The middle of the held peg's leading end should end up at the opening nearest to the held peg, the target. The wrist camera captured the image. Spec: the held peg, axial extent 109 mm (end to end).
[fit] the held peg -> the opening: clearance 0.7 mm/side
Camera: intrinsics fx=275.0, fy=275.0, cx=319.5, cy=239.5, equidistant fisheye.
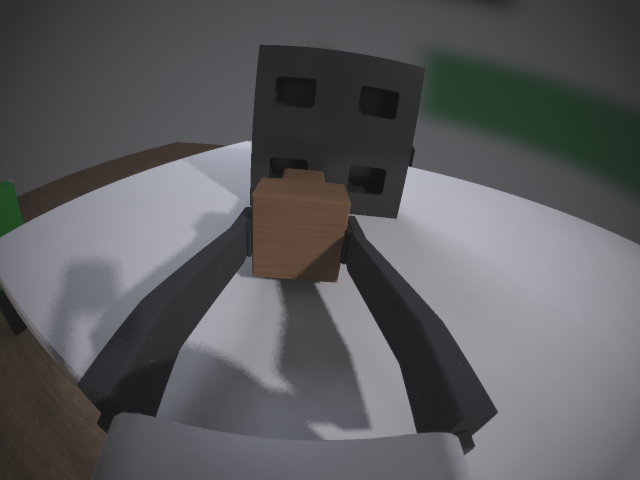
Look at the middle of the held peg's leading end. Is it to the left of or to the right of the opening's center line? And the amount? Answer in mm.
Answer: Right, 14.3 mm

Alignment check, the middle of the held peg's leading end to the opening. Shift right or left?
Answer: Left
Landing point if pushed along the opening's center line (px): (303, 177)

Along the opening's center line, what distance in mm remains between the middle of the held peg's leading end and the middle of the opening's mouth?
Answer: Unclear from nearly end-on: probably 7 to 34 mm. A side view would settle it.
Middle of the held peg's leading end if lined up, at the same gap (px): (286, 177)
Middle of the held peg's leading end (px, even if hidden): (302, 183)
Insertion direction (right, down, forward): [-0.03, -0.47, 0.88]
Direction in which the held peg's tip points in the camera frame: [-0.03, -0.47, 0.88]
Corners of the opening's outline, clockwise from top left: (269, 157), (308, 160), (305, 187), (268, 184)
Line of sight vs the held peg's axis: 16°

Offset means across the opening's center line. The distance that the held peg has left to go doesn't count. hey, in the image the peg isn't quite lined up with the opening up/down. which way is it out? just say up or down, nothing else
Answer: down

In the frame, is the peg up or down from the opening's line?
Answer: It's down from the line in the frame.
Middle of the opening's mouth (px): (287, 172)
